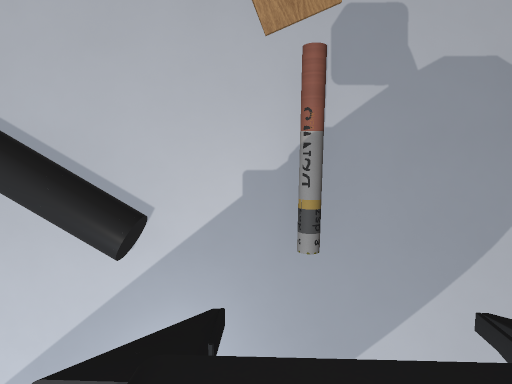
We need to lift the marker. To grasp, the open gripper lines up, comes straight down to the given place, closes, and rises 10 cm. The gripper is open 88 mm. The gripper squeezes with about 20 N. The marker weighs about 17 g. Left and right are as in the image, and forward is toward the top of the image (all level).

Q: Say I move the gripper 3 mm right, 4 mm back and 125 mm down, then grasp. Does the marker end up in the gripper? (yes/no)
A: yes
